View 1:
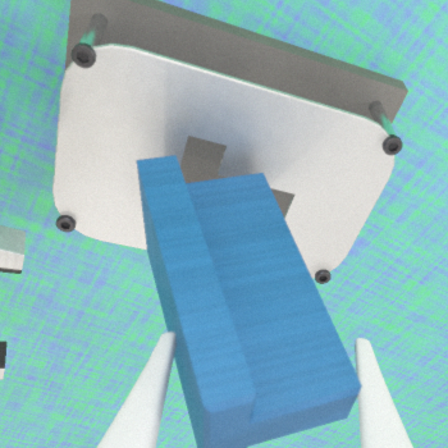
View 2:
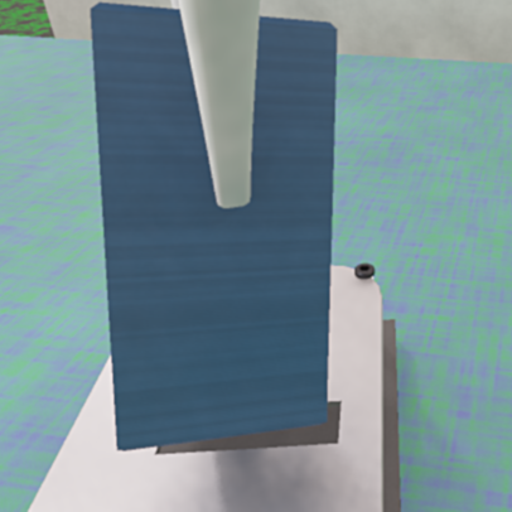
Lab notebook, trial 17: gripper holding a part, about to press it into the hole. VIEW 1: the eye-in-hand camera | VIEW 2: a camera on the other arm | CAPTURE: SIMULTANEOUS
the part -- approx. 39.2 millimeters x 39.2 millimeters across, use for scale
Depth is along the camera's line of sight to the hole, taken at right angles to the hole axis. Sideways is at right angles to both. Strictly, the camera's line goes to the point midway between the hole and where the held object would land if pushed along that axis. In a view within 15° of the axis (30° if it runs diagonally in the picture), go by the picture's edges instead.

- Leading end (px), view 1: (202, 197)
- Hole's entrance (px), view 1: (232, 201)
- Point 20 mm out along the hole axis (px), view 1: (233, 237)
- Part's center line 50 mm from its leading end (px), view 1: (246, 322)
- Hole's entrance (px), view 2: (262, 381)
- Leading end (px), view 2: (225, 390)
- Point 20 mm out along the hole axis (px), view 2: (250, 320)
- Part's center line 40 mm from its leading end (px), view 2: (222, 220)
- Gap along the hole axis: 9.6 mm
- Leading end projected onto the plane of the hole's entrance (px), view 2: (232, 420)
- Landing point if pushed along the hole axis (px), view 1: (203, 181)
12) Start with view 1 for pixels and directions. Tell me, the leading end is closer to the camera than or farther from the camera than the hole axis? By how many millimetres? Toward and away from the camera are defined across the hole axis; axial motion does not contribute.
Closer, 7.8 mm
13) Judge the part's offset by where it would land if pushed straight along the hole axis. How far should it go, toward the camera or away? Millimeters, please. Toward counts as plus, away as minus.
-7.8 mm
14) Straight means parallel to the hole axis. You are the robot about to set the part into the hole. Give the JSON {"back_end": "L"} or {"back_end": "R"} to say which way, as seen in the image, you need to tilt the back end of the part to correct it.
{"back_end": "L"}
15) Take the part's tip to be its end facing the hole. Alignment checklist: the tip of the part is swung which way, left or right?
left
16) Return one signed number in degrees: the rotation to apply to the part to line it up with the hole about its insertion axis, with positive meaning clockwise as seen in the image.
15
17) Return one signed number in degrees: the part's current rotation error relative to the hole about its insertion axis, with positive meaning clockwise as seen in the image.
-15
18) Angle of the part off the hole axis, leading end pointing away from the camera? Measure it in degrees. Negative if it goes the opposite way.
-9
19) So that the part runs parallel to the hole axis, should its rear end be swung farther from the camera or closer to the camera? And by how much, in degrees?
Closer, 9°
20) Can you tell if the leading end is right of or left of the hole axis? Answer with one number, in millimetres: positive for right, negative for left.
-10.0
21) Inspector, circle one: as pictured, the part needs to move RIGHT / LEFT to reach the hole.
Right
